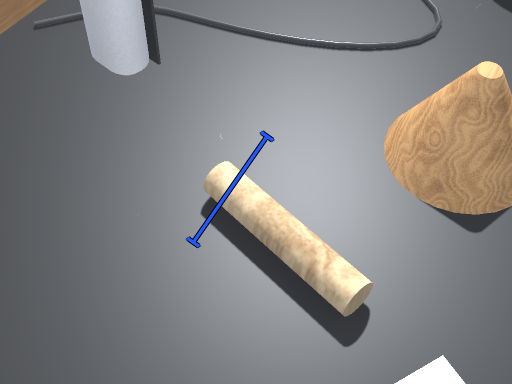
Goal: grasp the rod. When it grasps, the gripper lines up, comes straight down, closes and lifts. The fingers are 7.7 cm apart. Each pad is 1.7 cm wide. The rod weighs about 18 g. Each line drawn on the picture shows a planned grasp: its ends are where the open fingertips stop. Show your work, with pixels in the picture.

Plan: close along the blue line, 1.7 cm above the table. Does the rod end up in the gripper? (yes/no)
Open fingertips: [193, 242] and [267, 136]
Way in: clear.
The fingers overlap it by 0.3 cm from their tips.
They meet a corner or a slope.
That's too steep for friction to hold.
Answer: no
